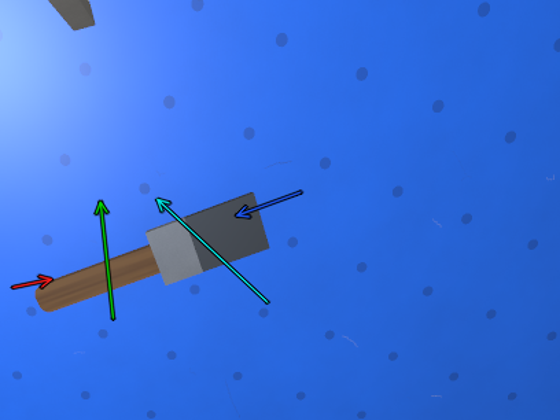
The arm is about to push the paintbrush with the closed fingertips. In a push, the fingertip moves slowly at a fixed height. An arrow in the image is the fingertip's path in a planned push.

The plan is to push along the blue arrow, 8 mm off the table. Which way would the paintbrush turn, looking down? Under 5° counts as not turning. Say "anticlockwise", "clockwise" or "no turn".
no turn
